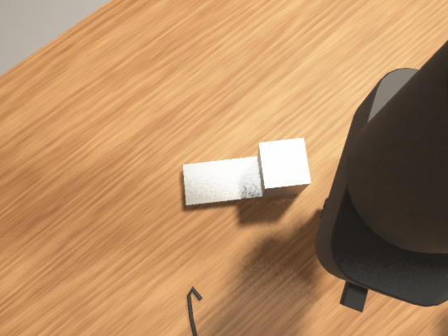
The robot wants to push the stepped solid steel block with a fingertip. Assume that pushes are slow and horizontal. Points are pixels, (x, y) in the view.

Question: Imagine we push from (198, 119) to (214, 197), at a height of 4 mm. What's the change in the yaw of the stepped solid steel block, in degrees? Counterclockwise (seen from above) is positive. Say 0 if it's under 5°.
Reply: 39
